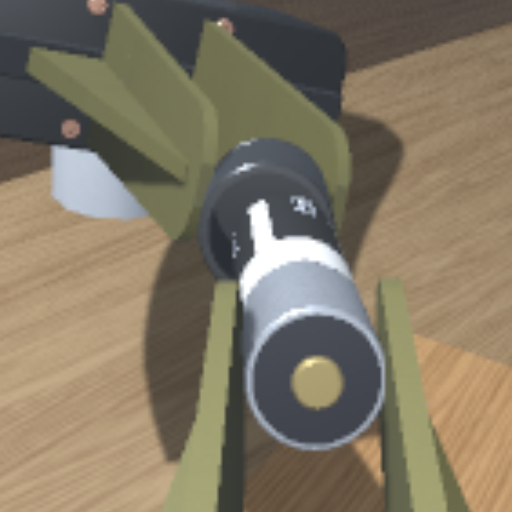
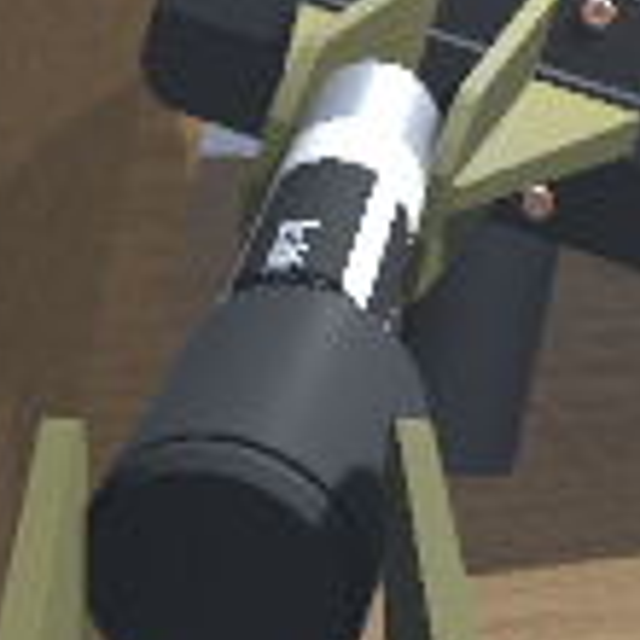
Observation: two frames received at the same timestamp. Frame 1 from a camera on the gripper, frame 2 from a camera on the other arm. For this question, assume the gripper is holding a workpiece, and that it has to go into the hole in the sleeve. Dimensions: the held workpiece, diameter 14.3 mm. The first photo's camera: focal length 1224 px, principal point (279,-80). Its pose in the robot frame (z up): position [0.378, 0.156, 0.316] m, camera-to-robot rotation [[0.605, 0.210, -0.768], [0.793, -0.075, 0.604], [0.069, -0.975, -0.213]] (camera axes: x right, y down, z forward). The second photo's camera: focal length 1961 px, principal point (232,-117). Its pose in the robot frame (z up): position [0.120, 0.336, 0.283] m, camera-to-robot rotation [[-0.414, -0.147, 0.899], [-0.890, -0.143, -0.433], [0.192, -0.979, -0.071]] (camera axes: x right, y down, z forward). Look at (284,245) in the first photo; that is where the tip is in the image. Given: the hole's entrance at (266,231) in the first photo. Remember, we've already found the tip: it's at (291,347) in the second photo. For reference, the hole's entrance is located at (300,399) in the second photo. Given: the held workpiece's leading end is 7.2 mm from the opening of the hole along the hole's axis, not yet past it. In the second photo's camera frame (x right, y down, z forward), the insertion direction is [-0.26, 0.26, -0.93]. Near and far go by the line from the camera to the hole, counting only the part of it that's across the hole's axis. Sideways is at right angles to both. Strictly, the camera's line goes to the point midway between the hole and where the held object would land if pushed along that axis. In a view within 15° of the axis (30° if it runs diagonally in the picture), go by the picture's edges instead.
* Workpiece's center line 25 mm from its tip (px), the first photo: (297,301)
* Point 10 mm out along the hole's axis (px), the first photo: (266,248)
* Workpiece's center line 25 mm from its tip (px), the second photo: (338,221)
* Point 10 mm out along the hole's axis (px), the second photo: (328,337)
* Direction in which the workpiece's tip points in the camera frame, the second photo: [-0.20, 0.25, -0.95]
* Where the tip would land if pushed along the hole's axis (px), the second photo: (270,391)
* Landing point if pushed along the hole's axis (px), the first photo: (283,233)
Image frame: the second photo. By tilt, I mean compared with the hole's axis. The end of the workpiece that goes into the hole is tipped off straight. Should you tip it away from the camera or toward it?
away
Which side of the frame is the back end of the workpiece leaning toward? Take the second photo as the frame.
Left
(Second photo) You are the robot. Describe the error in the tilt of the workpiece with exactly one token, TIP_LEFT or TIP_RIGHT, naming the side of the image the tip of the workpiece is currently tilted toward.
TIP_RIGHT
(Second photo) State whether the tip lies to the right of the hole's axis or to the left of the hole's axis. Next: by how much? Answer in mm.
2.4 mm left
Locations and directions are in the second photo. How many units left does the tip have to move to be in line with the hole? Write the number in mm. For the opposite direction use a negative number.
-2.4
